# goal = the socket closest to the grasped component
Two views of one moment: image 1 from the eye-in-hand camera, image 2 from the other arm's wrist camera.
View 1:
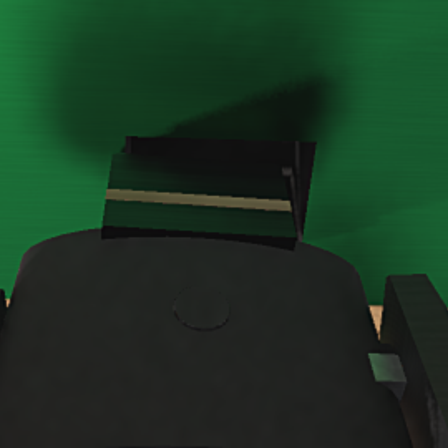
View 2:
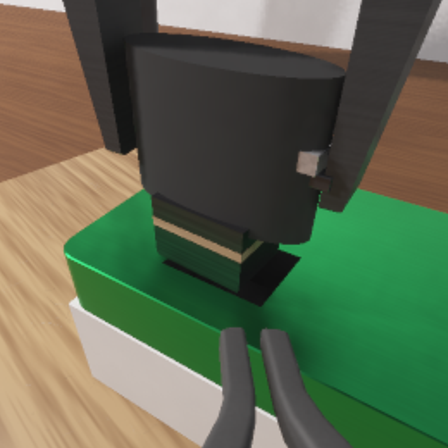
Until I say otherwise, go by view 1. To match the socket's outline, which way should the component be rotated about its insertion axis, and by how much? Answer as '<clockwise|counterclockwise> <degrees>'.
counterclockwise 2.8

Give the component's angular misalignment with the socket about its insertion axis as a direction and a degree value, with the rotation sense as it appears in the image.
clockwise 2.8 deg

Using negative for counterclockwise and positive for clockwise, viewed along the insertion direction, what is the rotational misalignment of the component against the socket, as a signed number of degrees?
+2.8°

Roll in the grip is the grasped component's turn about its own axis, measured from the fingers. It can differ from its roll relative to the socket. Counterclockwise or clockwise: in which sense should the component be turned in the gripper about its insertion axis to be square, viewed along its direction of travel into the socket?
Counterclockwise

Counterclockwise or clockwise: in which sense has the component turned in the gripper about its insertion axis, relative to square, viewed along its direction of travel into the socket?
Clockwise

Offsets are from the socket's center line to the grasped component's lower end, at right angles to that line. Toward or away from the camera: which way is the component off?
Away from the camera

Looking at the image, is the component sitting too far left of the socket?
Yes
